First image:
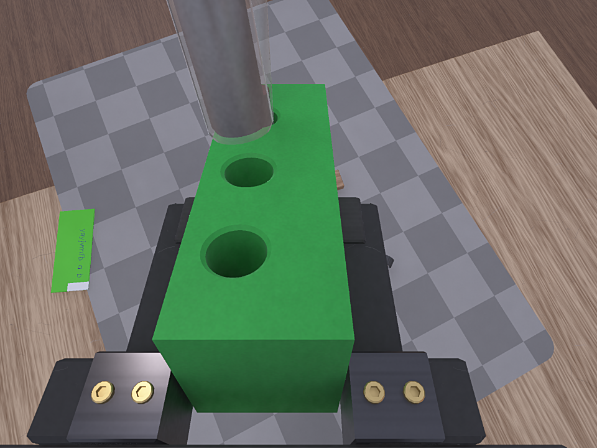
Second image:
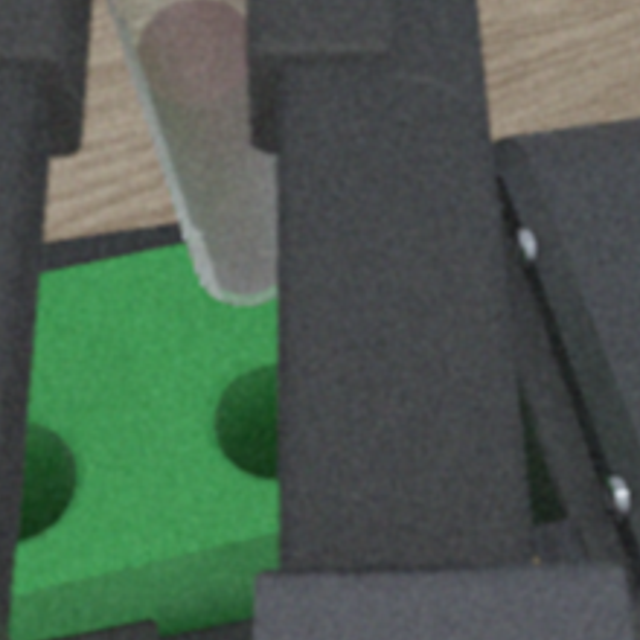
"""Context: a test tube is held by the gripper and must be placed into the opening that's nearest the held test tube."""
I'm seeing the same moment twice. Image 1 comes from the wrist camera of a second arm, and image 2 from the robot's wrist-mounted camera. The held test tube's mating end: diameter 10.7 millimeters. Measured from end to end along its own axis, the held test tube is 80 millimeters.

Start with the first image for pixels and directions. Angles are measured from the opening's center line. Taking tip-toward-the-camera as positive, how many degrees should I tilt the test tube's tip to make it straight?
-7 degrees

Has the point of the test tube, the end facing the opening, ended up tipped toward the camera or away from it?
Toward the camera

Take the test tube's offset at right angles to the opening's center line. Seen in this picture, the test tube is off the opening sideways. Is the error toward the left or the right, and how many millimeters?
Toward the right, 4.5 mm

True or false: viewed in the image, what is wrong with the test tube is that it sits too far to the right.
True

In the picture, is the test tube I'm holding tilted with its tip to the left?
No
